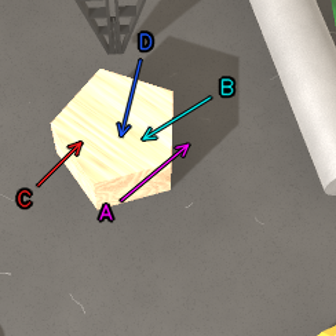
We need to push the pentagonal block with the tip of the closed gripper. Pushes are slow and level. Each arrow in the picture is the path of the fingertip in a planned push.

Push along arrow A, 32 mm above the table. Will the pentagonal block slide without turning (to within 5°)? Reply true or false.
false
